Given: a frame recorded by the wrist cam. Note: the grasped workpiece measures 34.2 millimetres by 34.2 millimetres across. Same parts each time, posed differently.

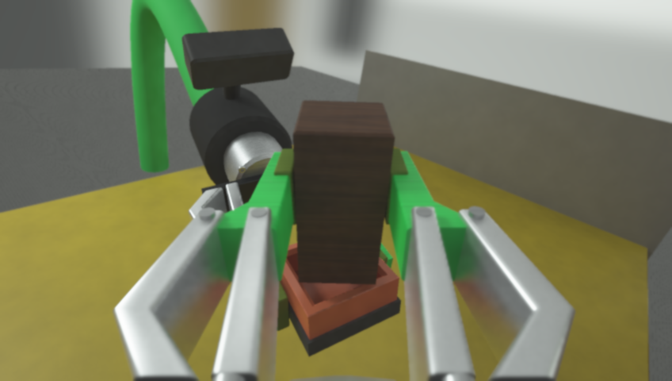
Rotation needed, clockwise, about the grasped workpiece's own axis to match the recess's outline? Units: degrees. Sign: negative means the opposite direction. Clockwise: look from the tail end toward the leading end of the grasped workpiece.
-29
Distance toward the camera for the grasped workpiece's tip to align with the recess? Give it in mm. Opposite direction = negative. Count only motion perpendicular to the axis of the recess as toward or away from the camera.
-0.2
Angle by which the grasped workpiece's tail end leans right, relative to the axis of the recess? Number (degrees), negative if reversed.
+2
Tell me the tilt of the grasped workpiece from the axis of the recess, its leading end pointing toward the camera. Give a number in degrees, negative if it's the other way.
-2
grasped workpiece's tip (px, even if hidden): (337, 258)
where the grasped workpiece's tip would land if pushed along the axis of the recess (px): (337, 263)

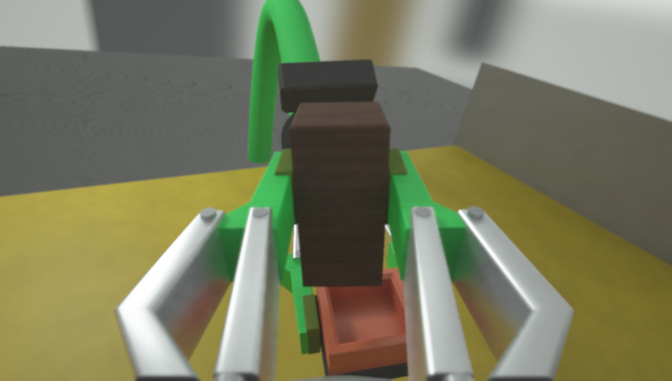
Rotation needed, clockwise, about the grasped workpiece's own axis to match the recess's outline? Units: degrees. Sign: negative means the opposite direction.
-10
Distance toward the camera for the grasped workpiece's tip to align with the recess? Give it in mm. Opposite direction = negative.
+3.9
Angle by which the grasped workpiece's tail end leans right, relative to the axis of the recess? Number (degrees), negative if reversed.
-1
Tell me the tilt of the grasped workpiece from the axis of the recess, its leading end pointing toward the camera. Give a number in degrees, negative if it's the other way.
+3
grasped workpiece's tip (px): (342, 262)
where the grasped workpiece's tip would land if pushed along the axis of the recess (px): (342, 297)

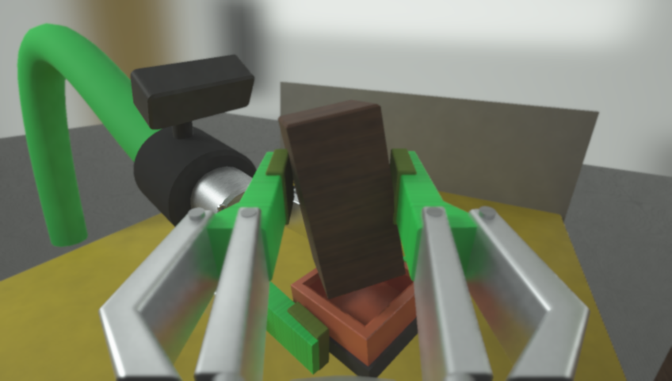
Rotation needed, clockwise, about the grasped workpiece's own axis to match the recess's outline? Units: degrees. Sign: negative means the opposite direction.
-30
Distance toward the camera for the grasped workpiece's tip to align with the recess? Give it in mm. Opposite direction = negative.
+1.9
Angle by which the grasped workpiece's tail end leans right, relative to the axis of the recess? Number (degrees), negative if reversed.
-7
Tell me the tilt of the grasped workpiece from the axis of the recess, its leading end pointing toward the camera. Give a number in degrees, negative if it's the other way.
+6
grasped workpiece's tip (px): (356, 267)
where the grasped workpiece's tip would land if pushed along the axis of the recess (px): (356, 277)

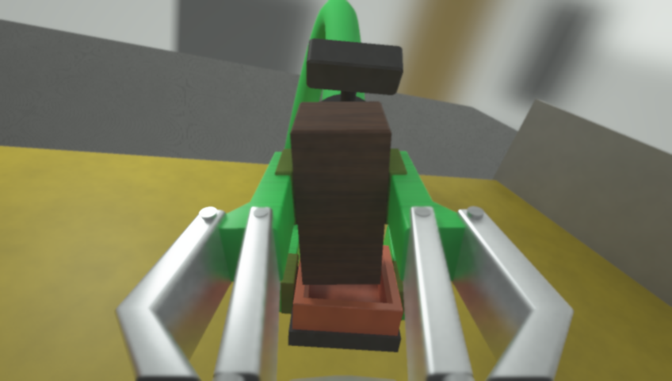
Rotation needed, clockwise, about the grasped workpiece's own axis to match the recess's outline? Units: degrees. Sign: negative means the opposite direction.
0
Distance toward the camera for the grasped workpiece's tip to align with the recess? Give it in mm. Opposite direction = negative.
+2.0
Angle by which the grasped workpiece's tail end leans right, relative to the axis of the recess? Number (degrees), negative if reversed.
-5
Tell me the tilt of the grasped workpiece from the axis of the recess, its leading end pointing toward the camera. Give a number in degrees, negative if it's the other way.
-4
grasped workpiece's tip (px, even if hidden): (341, 259)
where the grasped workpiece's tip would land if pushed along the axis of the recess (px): (340, 267)

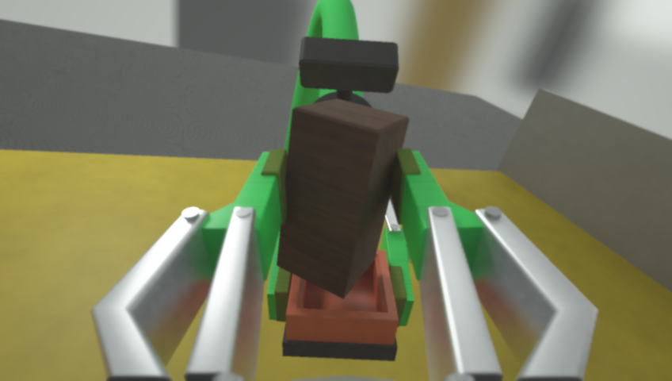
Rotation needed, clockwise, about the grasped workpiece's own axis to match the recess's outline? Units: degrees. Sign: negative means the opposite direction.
-28
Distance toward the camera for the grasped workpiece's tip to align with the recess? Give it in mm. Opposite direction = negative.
+2.1
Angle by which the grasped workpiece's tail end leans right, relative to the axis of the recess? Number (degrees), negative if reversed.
+5
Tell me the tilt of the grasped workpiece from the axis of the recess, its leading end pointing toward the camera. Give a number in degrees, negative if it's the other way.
+3
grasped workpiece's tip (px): (327, 264)
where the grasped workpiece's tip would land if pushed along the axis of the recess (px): (327, 273)

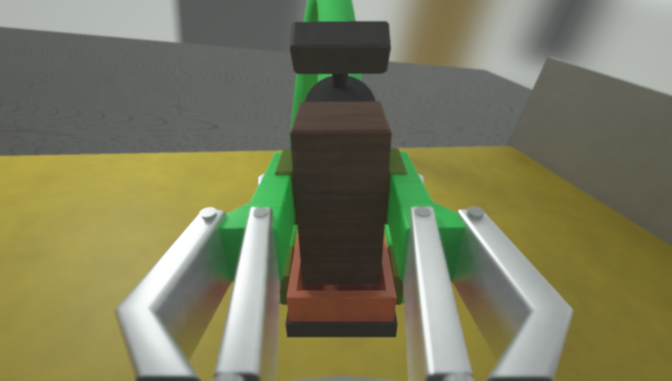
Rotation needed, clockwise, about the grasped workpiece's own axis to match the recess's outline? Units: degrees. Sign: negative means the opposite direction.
0
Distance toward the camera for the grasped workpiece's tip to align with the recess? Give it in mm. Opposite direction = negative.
0.0
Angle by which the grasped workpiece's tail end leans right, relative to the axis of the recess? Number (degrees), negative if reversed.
0
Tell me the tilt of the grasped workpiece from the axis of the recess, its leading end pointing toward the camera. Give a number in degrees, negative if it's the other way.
0
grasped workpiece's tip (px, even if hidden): (341, 259)
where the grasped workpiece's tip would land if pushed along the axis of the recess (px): (341, 260)

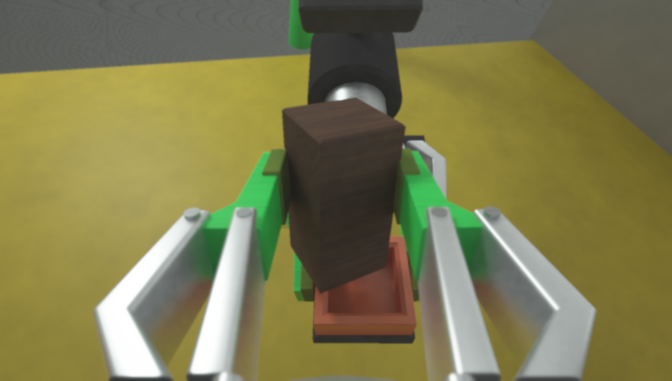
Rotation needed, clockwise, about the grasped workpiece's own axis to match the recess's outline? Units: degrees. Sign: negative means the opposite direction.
+28
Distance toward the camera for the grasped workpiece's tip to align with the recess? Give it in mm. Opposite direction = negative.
+4.9
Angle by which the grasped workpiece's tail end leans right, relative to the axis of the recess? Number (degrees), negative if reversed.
+1
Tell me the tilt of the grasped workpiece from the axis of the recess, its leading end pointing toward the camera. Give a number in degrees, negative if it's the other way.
+18
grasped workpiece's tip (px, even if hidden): (336, 257)
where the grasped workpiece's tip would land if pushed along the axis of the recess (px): (336, 266)
